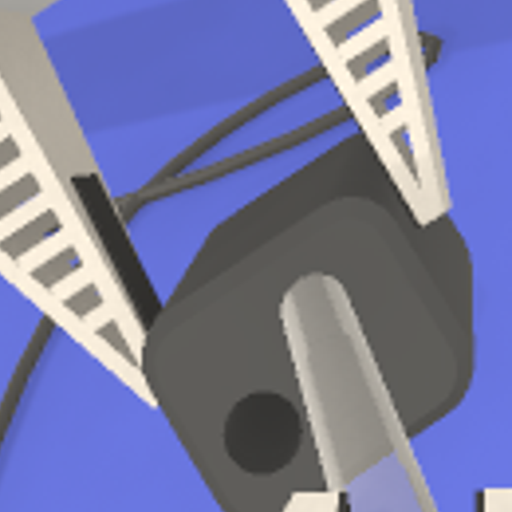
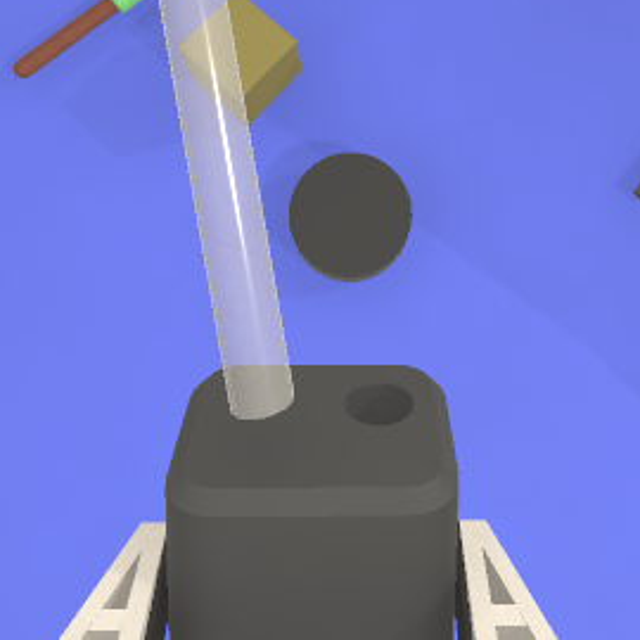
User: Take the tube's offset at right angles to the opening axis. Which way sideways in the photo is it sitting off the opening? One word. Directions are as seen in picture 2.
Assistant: left
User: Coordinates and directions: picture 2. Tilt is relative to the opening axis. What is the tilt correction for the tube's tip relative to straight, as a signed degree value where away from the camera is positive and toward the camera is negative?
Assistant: +7°
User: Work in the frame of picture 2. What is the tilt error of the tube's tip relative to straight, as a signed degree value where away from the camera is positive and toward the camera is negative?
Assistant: -7°
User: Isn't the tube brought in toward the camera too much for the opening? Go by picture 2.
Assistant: Yes
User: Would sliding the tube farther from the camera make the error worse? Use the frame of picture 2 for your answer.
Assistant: No
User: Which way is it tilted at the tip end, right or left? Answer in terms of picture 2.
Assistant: right
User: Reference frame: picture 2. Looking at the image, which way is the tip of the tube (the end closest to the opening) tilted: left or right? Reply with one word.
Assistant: right
